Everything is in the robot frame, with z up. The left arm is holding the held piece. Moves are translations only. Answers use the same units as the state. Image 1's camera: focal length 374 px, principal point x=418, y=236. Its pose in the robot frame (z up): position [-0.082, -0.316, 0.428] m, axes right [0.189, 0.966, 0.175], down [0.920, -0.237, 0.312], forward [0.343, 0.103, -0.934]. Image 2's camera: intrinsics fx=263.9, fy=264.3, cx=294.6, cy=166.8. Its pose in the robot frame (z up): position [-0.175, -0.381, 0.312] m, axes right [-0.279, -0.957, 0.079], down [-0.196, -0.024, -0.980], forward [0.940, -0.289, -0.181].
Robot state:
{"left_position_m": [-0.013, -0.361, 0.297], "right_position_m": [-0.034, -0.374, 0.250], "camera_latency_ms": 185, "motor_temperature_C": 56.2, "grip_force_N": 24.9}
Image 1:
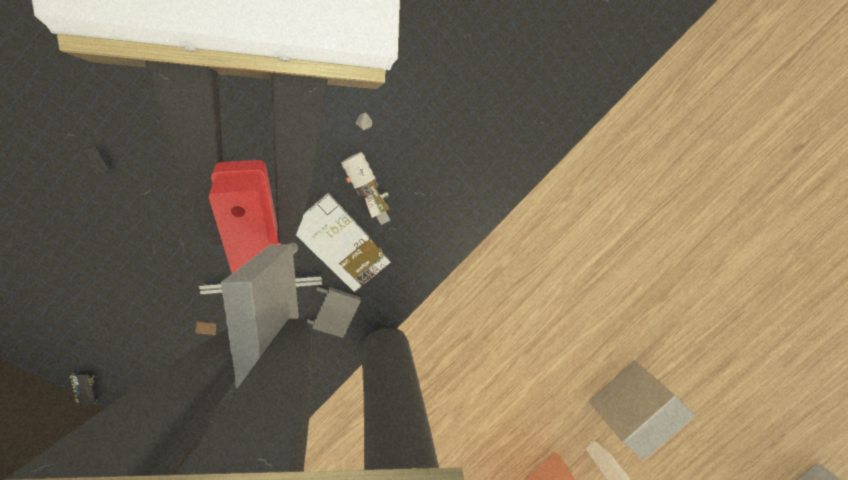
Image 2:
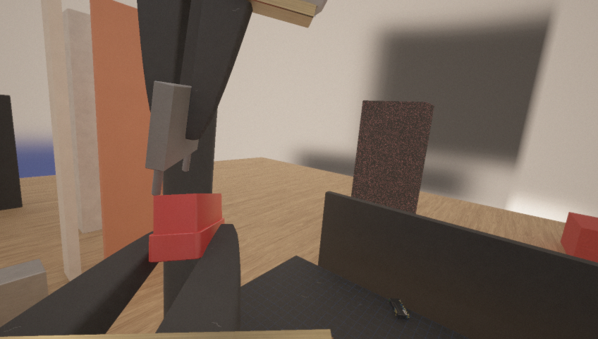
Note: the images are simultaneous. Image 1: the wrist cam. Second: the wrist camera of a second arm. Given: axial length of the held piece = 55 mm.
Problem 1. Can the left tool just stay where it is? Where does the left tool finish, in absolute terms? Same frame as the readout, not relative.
[-0.013, -0.361, 0.297]
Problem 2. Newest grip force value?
24.9 N
